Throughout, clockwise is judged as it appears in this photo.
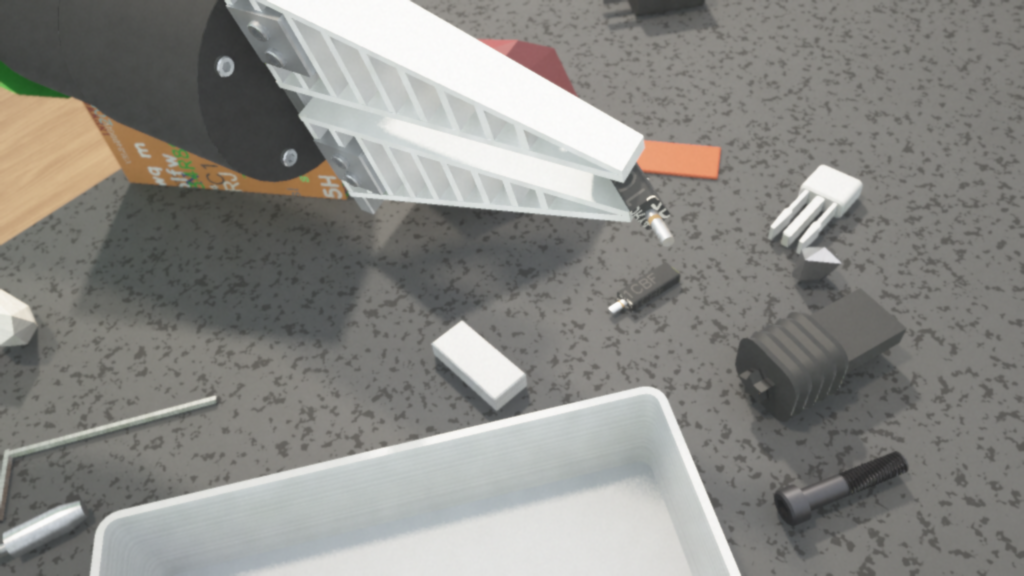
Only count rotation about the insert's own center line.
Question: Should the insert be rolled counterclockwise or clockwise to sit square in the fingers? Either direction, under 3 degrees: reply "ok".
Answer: clockwise

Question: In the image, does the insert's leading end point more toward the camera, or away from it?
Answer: toward
